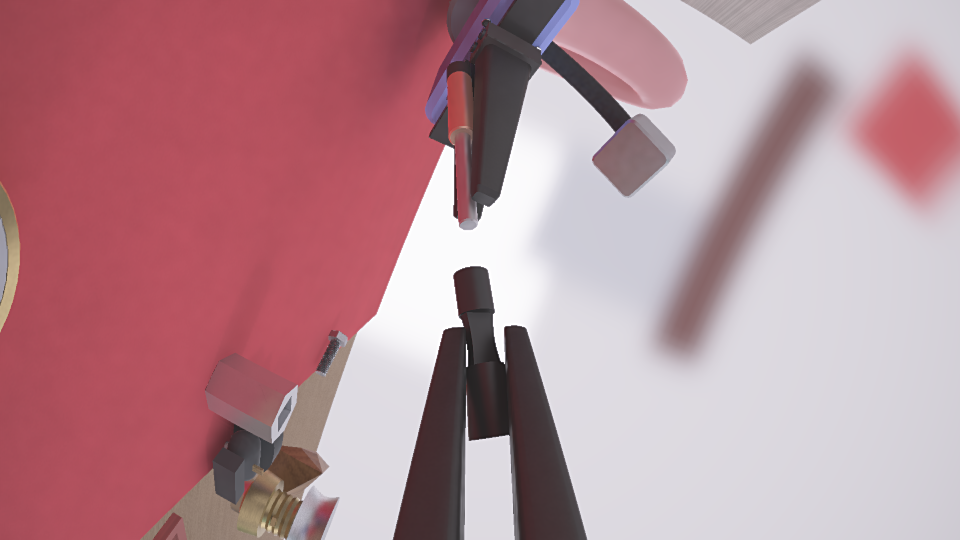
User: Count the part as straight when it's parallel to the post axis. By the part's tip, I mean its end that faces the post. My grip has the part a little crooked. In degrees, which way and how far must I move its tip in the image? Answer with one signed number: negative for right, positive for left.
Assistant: -5°
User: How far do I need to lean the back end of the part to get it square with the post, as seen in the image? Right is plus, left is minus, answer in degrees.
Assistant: -5°
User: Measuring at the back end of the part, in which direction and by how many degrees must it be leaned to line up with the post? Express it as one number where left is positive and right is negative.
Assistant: +5°
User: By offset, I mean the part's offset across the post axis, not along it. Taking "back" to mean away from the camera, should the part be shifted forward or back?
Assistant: forward
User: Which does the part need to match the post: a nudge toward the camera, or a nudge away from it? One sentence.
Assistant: It needs a nudge toward the camera.
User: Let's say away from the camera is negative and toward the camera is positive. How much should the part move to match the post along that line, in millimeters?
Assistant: +2 mm
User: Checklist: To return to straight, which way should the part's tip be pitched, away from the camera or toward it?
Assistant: The tip should be pitched 8° away from the camera.
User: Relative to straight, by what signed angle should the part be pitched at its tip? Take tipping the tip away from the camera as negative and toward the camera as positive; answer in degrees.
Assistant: -8°
